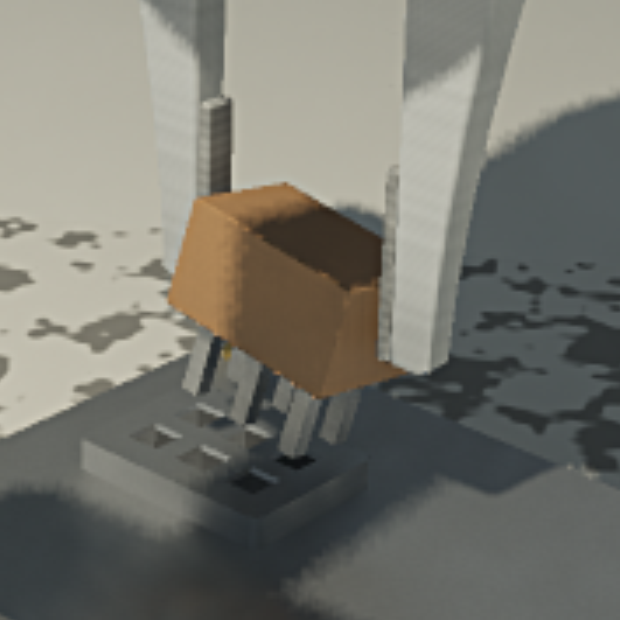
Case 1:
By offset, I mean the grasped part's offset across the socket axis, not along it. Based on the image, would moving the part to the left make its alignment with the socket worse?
No
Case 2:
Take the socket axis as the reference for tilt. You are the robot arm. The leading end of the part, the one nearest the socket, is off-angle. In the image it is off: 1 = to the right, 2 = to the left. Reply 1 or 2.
2
